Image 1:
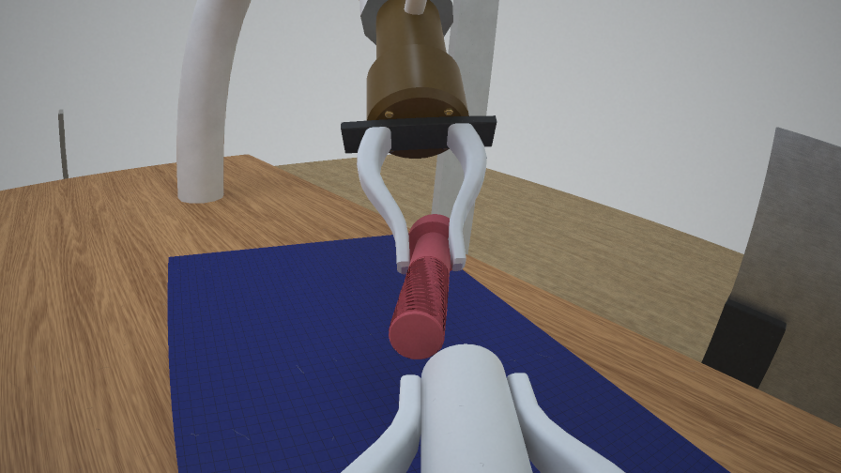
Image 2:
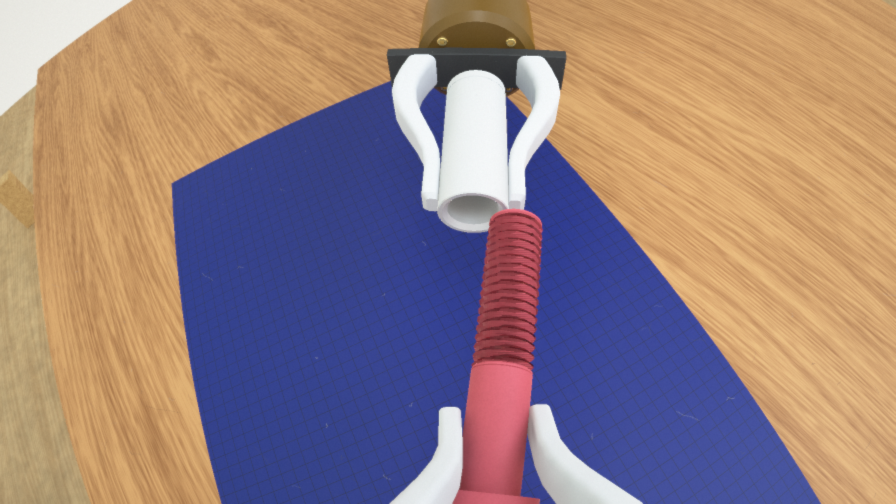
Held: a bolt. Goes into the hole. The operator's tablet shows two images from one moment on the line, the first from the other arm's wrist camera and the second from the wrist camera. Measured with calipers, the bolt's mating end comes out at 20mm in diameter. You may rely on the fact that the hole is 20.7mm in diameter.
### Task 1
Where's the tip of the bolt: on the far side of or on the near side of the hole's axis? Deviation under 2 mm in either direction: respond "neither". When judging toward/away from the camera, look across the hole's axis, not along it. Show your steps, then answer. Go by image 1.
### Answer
Image 1: tip at (415, 337), hole at (463, 379)
Image 2: tip at (515, 223), hole at (473, 214)
Let g be the gap along the axis, d the offset away from image 1's camera, and s the offset to the right in image 1
s ≈ -15.1 mm
In image 1 it looks 16.6 mm out along the axis: 0.58 g - 0.81 d - 0.07 s = 16.6
In image 2 it looks 2.8 mm out along the axis: 0.82 g + 0.57 d - 0.03 s = 2.8
Solving: g = 10.8 mm, d = -11.4 mm
So: near side
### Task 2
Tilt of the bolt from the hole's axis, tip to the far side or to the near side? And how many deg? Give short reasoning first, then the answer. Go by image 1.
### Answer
Tip at (415, 337)
50 mm back along its center line: (426, 281)
If it were straight, that would be at (416, 280)
The difference has a component of 1.4 px to the far side
At about 2.06 px/mm, that's 1.4 / 2.06 = 0.7 mm
Its tail end leans asin(0.7 / 50) = 1° that way, so its tip points to the near side
So: 1° to the near side
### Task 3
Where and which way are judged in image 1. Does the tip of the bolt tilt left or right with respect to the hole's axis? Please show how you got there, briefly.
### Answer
Tip at (415, 337)
50 mm back along its center line: (426, 281)
If it were straight, that would be at (416, 280)
The difference has a component of 9.9 px right
At about 2.25 px/mm, that's 9.9 / 2.25 = 4.4 mm
Its tail end leans asin(4.4 / 50) = 5° that way, so its tip points left
So: left
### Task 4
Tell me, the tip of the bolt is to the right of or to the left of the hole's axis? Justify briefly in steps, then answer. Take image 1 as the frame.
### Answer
Tip at (415, 337), hole at (463, 379)
Gap along the axis ≈ 10.7 mm
Pushed straight in, it lands at (415, 353)
Its miss has a component of 45.6 px left
Scale that way ≈ 3.03 px/mm
Offset = 45.6 / 3.03 = 15.0 mm
So: left
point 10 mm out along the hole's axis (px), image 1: (460, 362)
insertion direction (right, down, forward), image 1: [0.00, 0.30, -0.95]
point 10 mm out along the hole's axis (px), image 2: (472, 235)
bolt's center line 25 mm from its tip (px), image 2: (510, 284)
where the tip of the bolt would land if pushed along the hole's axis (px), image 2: (515, 199)
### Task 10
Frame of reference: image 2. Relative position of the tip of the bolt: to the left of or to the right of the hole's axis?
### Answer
right
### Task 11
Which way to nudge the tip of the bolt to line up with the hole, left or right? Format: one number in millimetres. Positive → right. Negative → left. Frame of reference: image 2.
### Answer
-16.2
